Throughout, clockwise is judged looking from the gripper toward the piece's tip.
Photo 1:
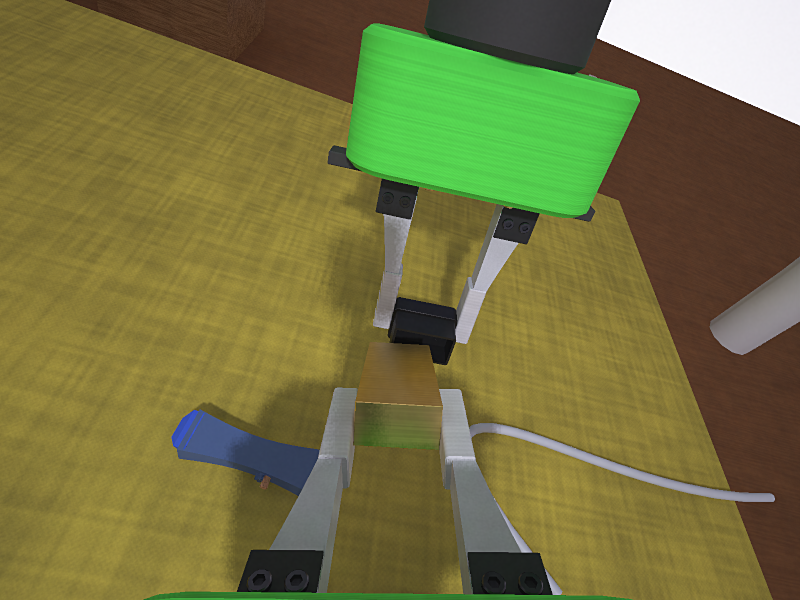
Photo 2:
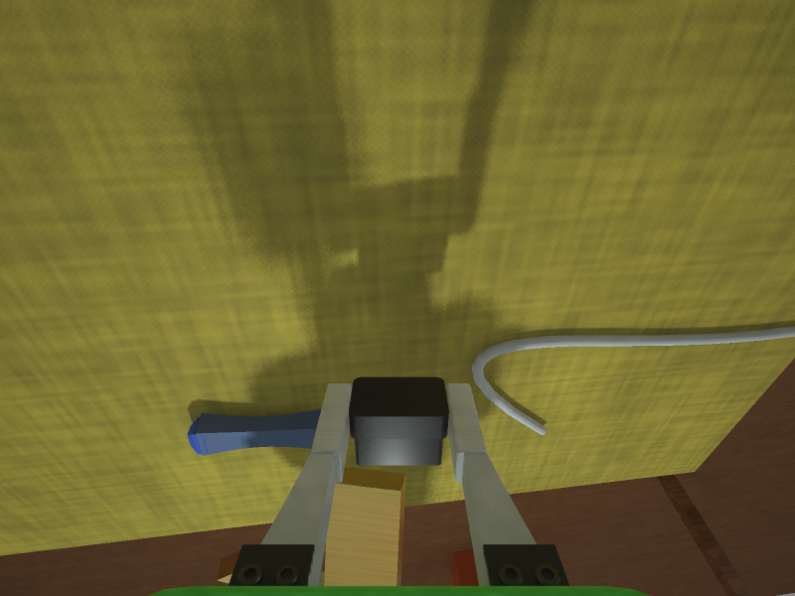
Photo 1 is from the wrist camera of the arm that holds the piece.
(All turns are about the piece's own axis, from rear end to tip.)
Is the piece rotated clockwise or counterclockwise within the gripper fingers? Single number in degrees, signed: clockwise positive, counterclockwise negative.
2.8

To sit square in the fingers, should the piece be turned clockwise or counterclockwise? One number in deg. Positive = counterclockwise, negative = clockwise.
2.8
